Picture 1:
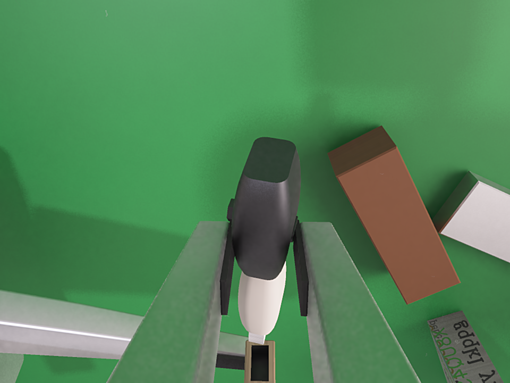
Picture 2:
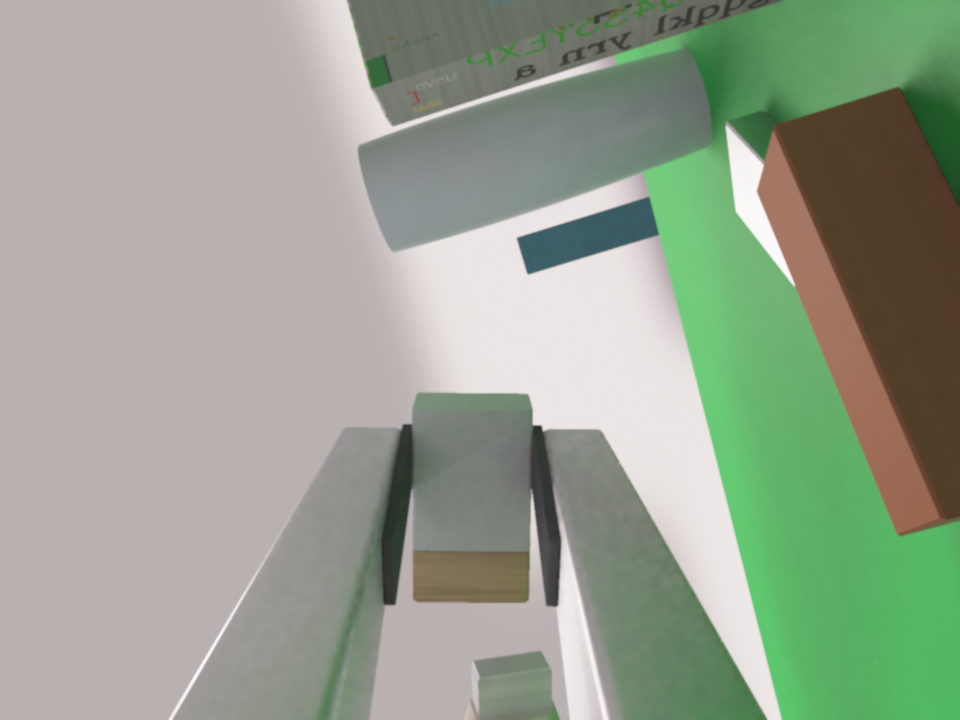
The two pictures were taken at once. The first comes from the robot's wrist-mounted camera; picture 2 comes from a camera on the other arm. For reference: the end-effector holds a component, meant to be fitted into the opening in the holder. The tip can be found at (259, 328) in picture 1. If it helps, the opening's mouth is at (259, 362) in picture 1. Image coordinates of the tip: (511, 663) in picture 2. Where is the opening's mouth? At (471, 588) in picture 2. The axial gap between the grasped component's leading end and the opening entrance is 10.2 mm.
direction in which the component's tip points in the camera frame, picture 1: [-0.02, 0.73, 0.68]

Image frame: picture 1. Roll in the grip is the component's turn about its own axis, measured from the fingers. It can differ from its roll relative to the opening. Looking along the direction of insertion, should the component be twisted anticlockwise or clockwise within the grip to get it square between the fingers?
anticlockwise

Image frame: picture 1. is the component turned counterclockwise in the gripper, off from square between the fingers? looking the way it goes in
no
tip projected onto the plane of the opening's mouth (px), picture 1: (259, 345)
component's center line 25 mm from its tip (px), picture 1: (263, 272)
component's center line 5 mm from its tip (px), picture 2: (512, 698)
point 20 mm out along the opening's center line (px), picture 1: (259, 327)
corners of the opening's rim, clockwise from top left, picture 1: (251, 345), (268, 345), (268, 381), (250, 381)

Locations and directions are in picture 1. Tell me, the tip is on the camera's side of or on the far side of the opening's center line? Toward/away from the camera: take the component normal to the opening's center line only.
far side

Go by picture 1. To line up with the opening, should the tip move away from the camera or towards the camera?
towards

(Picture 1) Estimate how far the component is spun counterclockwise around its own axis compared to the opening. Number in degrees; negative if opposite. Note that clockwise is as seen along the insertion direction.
-11.9

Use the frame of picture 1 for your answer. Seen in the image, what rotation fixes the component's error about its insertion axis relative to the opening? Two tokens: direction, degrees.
anticlockwise 11.9

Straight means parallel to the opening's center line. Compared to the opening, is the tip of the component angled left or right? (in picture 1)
Left.
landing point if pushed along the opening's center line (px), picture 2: (512, 588)

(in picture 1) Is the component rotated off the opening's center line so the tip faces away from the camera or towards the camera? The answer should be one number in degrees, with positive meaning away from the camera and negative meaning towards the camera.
-2.4

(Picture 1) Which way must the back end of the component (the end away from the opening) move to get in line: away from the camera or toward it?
Toward it
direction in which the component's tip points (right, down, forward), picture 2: [-0.03, -0.97, -0.22]
